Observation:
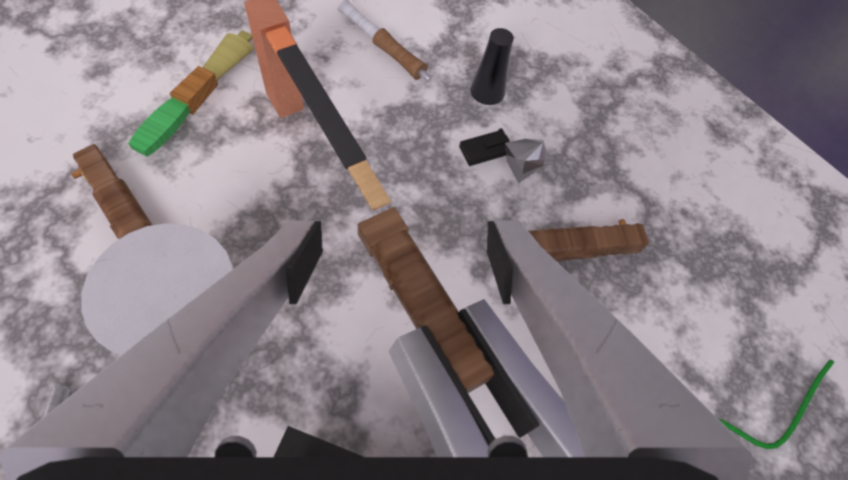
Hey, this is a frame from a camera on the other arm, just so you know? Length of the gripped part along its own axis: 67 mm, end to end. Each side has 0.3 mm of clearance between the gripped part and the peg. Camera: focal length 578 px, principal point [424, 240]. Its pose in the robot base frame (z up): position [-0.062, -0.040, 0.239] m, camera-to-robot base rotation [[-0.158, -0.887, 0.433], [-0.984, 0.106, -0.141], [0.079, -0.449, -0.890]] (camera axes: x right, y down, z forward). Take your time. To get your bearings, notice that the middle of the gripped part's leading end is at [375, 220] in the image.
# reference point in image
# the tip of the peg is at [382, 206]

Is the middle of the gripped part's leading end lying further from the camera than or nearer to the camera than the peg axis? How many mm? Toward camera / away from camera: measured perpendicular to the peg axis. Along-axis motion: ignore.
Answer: 5.0 mm nearer
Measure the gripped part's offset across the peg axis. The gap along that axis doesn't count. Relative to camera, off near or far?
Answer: Near
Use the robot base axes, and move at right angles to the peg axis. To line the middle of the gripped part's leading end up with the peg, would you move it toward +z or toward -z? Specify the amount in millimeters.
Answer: 3.7 mm -z
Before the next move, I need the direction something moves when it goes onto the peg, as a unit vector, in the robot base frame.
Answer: [0.94, 0.35, 0.00]
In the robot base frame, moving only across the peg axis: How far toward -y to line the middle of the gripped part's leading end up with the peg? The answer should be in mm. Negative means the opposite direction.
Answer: 5.4
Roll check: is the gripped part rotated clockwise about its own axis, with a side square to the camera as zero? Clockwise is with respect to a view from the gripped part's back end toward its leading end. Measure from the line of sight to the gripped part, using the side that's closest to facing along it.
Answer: yes
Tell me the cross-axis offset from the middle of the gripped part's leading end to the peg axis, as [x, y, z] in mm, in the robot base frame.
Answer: [2.0, -5.4, -3.7]
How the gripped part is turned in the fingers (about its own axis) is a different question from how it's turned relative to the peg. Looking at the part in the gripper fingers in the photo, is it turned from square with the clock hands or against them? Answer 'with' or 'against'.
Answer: against
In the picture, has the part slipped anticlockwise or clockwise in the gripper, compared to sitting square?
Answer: anticlockwise
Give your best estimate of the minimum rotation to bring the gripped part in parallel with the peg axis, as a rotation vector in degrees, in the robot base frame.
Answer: [0, 0, -1]
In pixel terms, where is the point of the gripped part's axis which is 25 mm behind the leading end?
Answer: [411, 277]
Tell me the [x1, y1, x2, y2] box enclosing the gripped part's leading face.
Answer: [357, 205, 394, 235]
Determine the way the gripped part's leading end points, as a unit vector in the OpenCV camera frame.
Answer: [-0.51, -0.79, 0.35]
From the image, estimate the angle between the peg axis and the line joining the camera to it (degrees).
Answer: 64
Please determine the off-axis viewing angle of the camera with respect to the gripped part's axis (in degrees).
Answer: 65
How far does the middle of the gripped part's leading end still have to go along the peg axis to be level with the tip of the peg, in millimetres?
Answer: 6.0 mm
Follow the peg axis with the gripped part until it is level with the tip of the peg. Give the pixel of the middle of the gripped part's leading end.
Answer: [368, 207]
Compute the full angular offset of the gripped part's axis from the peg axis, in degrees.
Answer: 1
